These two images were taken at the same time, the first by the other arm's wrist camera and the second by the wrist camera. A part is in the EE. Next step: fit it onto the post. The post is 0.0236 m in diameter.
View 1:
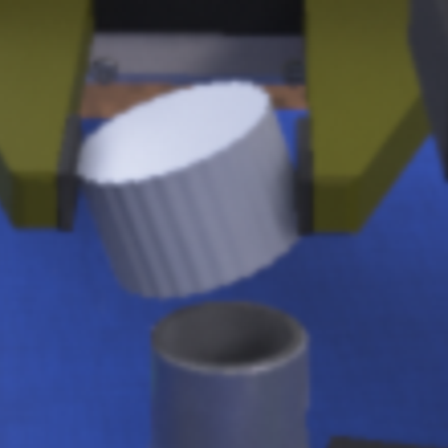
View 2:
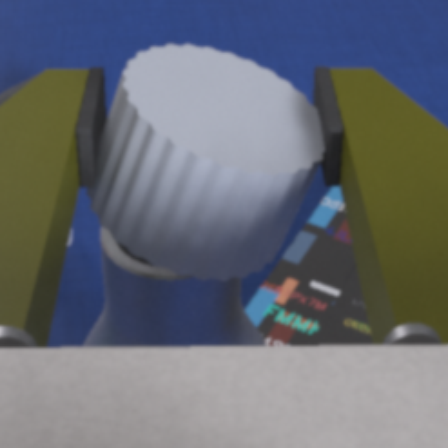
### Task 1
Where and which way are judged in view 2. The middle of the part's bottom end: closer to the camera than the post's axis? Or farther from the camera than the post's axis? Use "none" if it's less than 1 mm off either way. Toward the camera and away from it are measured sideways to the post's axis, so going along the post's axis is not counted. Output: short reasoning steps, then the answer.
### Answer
View 2: bottom at (185, 207), post at (171, 227)
View 1: bottom at (212, 243), post at (228, 333)
Let g be the gap along the axis, d the offset away from view 2's camera, and s the offset to the right in view 2
s ≈ 2.2 mm
In view 2 it looks 3.1 mm out along the axis: 0.76 g + 0.65 d - 0.01 s = 3.1
In view 1 it looks 13.6 mm out along the axis: 0.89 g - 0.45 d - 0.01 s = 13.6
Solving: g = 11.1 mm, d = -8.2 mm
Answer: closer
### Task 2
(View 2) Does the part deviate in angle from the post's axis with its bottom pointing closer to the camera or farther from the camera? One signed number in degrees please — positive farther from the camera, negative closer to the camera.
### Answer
-1
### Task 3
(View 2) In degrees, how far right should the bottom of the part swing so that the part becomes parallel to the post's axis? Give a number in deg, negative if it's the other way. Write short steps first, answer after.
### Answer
Bottom at (185, 207)
10 mm back along its center line: (206, 156)
If it were straight, that would be at (184, 154)
The difference has a component of 21.6 px right
At about 6.79 px/mm, that's 21.6 / 6.79 = 3.2 mm
Its back end leans asin(3.2 / 10) = 19° that way, so its bottom points left
Answer: 19
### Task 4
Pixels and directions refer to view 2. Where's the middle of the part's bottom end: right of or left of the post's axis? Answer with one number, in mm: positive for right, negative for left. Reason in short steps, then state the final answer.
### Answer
Bottom at (185, 207), post at (171, 227)
Gap along the axis ≈ 11.1 mm
Pushed straight on, it lands at (186, 261)
Its miss has a component of 13.9 px right
Scale that way ≈ 6.18 px/mm
Offset = 13.9 / 6.18 = 2.2 mm
Answer: 2.2
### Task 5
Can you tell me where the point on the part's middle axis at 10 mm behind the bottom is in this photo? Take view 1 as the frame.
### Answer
(190, 186)
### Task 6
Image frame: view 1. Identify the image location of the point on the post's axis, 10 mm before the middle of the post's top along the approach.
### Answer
(228, 272)
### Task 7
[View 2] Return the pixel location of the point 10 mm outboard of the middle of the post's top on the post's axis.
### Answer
(170, 180)
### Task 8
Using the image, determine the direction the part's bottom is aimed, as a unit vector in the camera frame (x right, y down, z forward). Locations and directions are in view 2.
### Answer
[-0.33, 0.81, 0.49]
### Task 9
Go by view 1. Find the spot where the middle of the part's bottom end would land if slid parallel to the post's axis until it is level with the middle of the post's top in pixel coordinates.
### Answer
(212, 309)
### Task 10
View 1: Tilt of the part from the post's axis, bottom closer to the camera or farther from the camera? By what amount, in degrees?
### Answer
1° farther
